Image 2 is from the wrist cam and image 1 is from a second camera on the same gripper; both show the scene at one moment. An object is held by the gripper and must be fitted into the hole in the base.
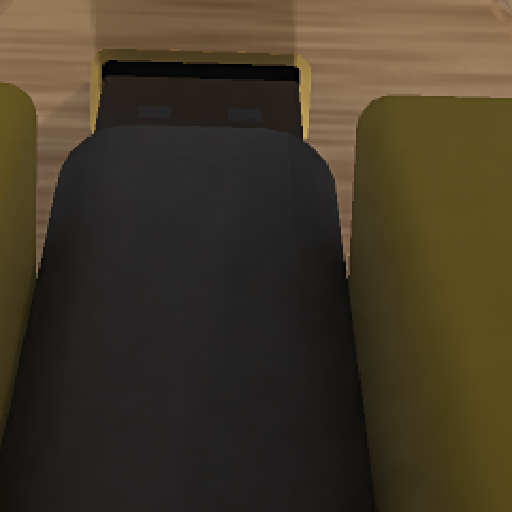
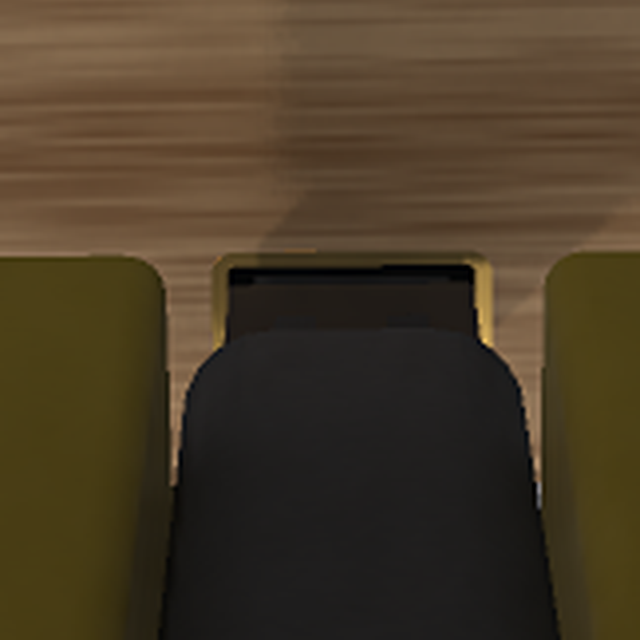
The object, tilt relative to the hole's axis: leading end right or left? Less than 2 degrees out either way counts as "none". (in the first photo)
none
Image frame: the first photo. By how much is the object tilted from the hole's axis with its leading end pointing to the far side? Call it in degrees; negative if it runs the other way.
0
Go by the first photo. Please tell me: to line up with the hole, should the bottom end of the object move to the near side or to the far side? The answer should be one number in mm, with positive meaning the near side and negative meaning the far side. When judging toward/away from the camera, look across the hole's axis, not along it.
0.0
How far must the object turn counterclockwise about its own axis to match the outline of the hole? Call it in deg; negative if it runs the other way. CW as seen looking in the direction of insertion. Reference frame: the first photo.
0
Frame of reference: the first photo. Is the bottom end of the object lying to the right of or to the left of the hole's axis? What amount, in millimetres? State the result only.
0.0 mm
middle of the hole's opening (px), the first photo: (200, 98)
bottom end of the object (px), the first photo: (200, 110)
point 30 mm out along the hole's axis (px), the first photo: (193, 343)
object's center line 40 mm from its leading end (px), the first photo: (184, 492)
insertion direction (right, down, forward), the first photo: [-0.02, -0.35, 0.94]
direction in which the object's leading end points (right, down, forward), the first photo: [-0.02, -0.35, 0.94]
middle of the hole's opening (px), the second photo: (351, 311)
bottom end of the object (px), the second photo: (351, 326)
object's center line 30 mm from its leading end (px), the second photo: (357, 580)
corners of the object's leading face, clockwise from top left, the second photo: (227, 283), (474, 281), (474, 367), (229, 370)
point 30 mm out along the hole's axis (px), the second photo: (353, 559)
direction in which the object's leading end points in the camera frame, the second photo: [0.04, -0.30, 0.95]
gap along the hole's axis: 2.0 mm
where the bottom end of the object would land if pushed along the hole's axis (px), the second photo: (351, 312)
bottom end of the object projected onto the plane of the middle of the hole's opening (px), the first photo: (200, 98)
